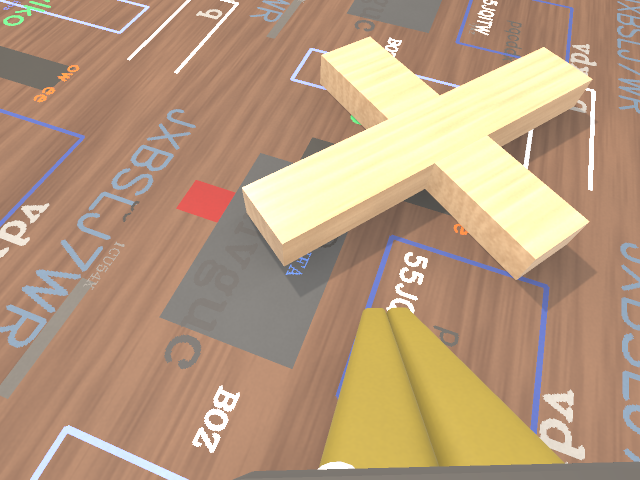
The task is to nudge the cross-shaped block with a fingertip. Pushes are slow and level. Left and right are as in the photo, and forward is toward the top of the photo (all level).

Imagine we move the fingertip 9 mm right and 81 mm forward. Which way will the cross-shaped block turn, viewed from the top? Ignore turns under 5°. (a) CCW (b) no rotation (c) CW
c

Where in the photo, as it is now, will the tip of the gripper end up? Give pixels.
[390, 107]

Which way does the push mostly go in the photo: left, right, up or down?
up

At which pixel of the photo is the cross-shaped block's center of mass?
[432, 141]

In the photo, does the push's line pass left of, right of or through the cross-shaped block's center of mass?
Left of it

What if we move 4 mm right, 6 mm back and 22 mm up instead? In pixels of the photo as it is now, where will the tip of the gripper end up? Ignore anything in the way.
[425, 317]

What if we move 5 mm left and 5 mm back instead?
[365, 346]
